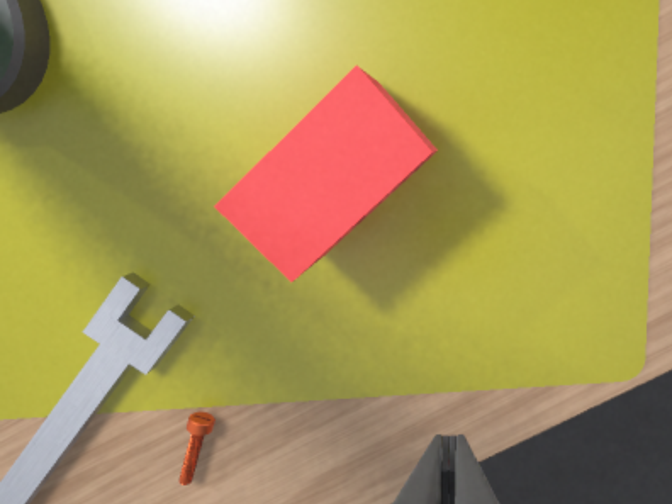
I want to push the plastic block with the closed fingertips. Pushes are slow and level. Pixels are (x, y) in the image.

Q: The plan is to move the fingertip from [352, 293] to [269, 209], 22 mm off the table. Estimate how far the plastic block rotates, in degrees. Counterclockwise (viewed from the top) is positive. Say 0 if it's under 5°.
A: -47
